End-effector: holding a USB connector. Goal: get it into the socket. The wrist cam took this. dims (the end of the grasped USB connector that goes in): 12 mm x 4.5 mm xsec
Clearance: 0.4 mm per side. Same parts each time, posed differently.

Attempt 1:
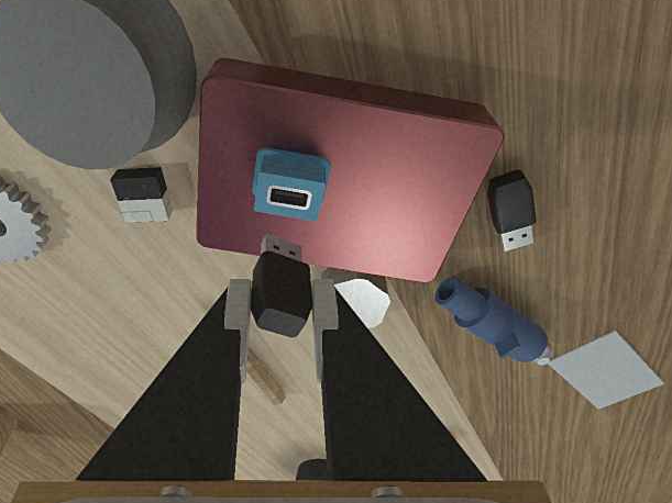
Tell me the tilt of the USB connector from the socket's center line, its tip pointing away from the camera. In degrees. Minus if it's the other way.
-1
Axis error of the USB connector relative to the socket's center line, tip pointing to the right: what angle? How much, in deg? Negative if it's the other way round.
-4
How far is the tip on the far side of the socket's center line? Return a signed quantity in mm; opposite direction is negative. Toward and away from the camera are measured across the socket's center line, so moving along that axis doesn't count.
+4.8
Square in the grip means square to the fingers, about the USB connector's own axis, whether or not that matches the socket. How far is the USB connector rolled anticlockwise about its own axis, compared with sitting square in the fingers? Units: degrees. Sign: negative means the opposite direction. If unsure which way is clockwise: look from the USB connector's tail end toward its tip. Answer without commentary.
-23
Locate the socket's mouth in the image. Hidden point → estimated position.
(288, 197)
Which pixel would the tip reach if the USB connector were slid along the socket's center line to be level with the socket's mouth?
(285, 209)

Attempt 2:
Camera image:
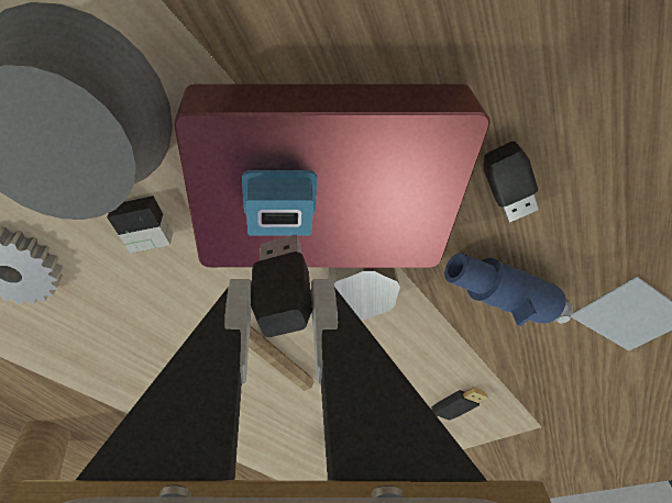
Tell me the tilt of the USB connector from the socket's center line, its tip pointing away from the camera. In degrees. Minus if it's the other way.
+4
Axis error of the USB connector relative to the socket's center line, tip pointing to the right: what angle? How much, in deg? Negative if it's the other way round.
-1
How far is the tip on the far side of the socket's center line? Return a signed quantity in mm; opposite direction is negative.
-2.9
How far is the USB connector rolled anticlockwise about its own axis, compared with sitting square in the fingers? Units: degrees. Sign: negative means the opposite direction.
+18
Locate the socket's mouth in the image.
(279, 218)
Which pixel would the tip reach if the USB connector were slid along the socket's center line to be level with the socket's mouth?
(280, 211)

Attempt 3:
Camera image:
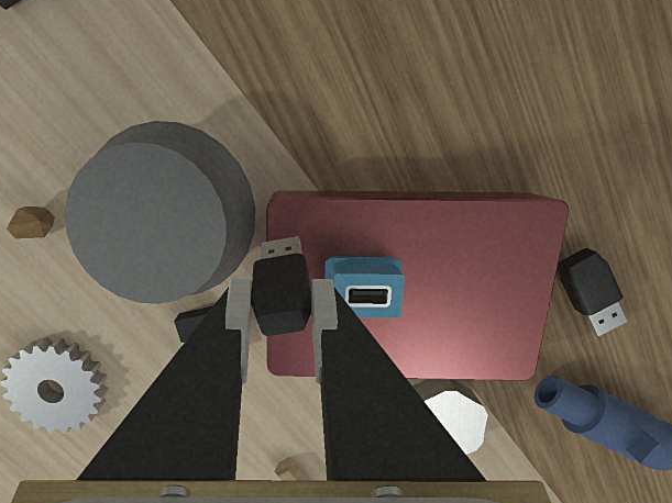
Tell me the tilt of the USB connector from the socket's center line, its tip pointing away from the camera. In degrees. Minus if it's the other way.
-23
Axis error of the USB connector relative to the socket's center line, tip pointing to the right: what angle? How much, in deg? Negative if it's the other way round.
+4
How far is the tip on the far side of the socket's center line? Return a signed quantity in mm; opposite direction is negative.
-23.9
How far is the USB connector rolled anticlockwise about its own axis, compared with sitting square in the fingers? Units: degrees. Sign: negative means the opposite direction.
+12
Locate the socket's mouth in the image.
(368, 296)
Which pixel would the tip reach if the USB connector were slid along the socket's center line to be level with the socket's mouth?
(281, 243)

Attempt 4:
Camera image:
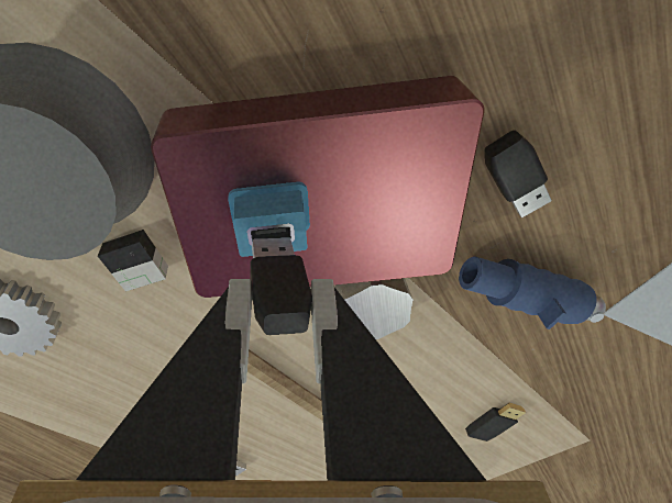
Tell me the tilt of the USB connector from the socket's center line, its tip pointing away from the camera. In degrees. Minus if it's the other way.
-1
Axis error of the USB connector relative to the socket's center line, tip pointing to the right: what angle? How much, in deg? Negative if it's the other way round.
-5
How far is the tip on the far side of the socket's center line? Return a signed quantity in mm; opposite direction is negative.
-0.2
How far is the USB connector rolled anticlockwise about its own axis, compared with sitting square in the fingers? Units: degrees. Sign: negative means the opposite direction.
-3
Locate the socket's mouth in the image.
(271, 235)
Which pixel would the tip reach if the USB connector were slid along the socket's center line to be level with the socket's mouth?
(270, 234)

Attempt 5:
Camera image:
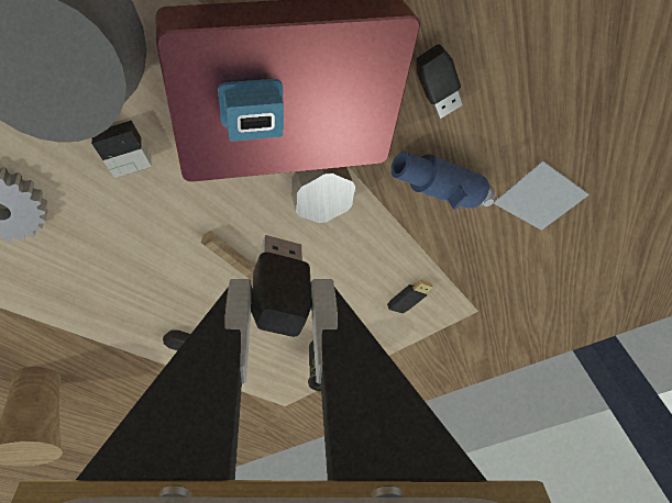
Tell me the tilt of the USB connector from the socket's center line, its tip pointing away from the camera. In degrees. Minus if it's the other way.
+12
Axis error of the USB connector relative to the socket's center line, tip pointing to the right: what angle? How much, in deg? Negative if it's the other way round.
+8
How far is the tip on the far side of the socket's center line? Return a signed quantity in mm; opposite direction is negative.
-0.5
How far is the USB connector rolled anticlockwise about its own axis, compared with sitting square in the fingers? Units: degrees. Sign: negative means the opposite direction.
-18
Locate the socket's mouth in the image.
(256, 122)
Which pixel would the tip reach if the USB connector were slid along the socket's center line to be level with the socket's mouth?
(252, 122)

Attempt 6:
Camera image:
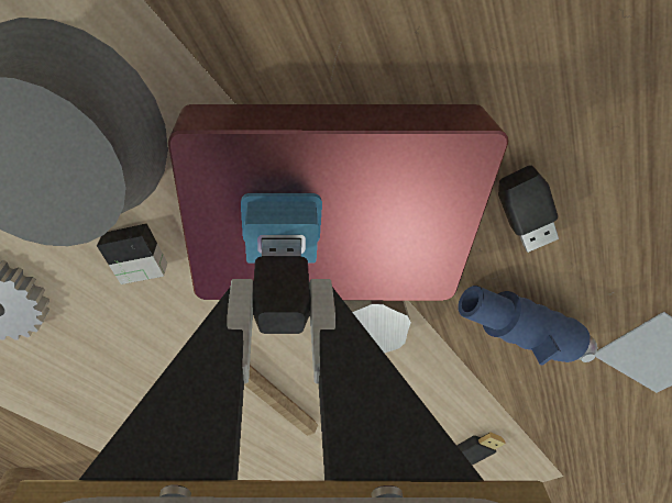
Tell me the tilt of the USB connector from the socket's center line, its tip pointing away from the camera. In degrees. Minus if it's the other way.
0
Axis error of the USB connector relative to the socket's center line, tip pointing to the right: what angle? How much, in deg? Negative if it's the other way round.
0
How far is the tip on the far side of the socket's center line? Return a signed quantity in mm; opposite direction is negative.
0.0
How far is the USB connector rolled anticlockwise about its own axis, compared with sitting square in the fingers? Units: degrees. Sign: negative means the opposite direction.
0
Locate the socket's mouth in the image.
(281, 244)
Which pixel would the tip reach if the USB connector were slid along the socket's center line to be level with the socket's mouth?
(281, 244)

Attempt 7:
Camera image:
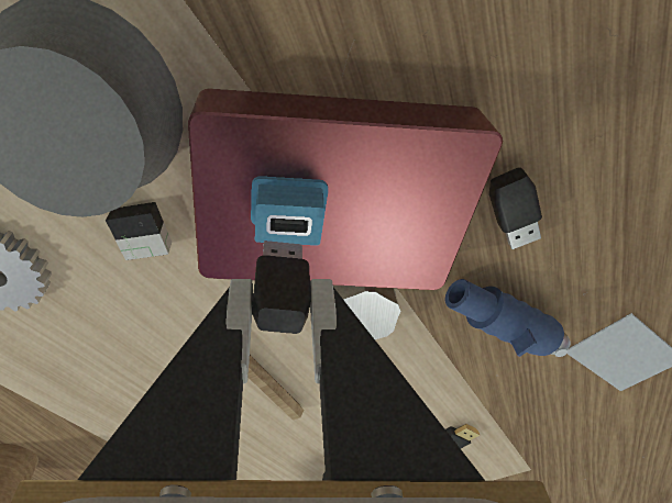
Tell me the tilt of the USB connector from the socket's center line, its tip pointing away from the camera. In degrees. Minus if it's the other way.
+3
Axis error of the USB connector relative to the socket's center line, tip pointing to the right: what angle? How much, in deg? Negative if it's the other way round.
+1
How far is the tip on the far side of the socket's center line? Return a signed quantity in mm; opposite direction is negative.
+0.5
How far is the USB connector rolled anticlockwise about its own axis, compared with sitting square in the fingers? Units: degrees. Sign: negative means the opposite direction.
-6
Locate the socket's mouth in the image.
(289, 225)
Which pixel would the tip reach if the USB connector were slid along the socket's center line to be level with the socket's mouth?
(282, 226)

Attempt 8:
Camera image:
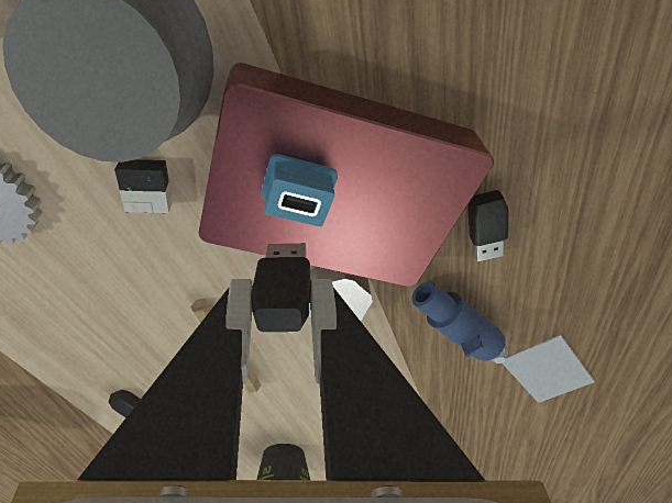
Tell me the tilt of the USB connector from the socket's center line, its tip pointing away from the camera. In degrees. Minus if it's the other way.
+5
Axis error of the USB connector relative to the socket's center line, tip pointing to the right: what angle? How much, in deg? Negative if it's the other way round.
+3
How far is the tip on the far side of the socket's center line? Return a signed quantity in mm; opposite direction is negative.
-1.5
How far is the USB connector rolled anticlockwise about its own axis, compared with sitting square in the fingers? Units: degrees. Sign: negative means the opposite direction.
+4
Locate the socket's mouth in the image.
(299, 204)
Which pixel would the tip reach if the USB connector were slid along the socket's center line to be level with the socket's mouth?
(287, 200)
